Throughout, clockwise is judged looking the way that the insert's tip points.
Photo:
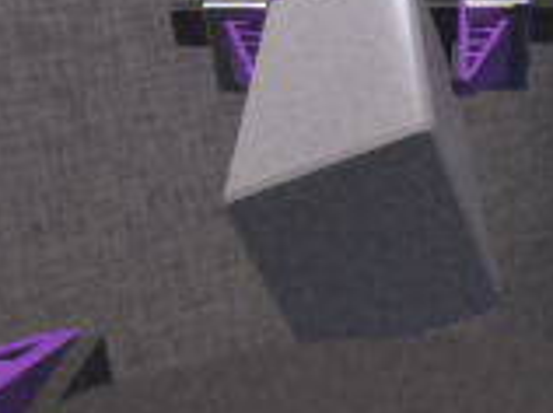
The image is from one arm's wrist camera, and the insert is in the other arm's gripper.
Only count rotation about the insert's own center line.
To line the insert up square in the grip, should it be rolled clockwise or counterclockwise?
Counterclockwise
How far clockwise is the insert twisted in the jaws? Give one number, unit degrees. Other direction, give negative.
+18.9
